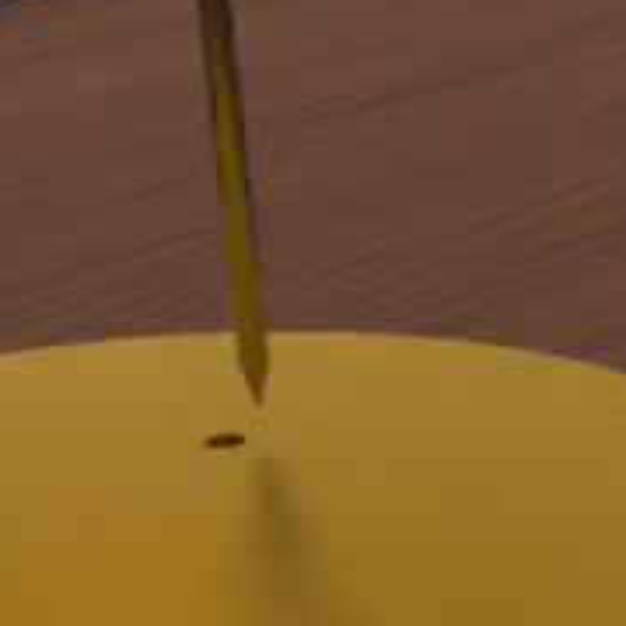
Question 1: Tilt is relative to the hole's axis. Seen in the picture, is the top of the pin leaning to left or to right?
left

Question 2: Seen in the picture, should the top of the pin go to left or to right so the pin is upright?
right

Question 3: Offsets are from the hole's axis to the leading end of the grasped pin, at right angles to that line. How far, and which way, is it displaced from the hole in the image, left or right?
2.6 mm right

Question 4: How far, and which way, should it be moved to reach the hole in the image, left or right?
2.6 mm left
